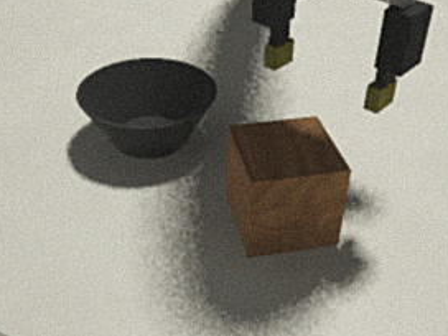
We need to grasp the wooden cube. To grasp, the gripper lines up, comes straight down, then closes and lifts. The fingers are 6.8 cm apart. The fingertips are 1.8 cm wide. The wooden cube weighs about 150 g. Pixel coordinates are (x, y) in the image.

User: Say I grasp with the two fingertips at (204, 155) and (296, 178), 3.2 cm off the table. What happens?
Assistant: A finger hits the wooden cube on the way in.
